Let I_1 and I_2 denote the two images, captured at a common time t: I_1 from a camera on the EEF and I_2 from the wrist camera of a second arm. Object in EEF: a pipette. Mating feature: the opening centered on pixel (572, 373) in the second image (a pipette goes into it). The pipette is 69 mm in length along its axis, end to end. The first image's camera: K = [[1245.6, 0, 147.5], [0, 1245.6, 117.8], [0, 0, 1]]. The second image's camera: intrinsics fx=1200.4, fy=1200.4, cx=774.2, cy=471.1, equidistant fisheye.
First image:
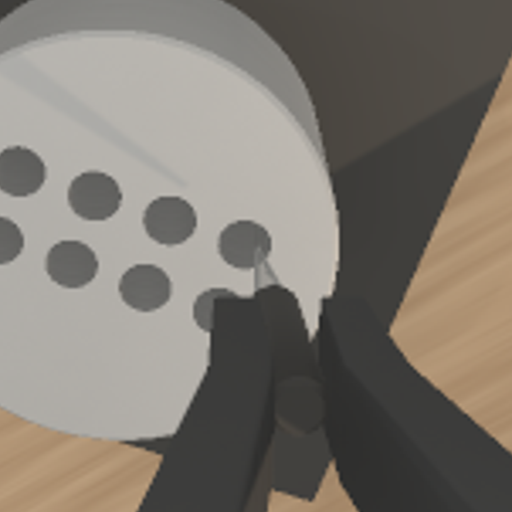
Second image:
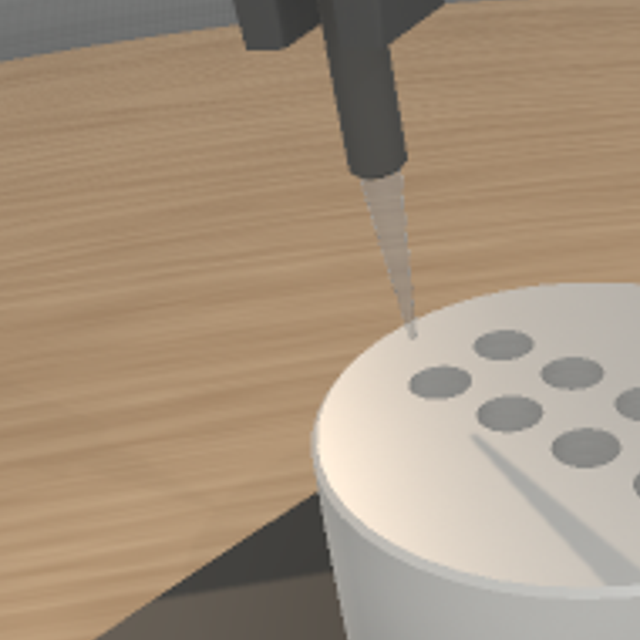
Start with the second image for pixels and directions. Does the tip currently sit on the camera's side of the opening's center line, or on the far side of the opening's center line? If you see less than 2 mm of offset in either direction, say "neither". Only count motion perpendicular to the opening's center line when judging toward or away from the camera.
Camera's side
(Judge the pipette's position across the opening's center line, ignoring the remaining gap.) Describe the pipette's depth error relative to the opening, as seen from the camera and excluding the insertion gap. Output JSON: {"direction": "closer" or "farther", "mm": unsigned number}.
{"direction": "closer", "mm": 2.7}
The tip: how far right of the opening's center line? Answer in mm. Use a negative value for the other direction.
-26.5
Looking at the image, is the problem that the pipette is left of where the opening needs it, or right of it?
It's left of it.
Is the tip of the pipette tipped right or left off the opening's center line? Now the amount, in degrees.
Right, 6°
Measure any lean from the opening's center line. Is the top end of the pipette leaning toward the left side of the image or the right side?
Left side
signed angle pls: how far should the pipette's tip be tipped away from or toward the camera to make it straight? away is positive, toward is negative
-4°
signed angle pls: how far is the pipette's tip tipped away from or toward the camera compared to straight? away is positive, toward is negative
+4°
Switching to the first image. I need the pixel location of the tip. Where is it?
[257, 249]
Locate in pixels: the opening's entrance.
[145, 287]
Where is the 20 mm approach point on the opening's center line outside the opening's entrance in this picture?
[139, 334]
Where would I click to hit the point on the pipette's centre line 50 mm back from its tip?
[284, 353]
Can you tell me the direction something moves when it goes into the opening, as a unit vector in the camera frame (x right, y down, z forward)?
[0.06, -0.33, 0.94]
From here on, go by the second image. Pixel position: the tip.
[413, 337]
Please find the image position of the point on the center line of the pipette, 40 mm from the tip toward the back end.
[369, 114]
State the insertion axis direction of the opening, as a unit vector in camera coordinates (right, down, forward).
[-0.07, 0.81, 0.58]
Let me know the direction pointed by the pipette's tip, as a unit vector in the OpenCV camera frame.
[0.01, 0.76, 0.65]
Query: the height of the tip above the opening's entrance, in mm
10.4 mm
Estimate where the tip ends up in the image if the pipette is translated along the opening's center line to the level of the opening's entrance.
[418, 391]
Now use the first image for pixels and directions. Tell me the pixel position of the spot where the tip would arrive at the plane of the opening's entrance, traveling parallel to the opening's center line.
[255, 227]
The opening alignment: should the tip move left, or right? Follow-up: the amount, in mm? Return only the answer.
Left, 22.3 mm
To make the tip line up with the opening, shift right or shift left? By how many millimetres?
Left, 22.3 mm
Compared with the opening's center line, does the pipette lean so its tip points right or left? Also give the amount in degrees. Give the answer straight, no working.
Left, 3°
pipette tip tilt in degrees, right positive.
-3
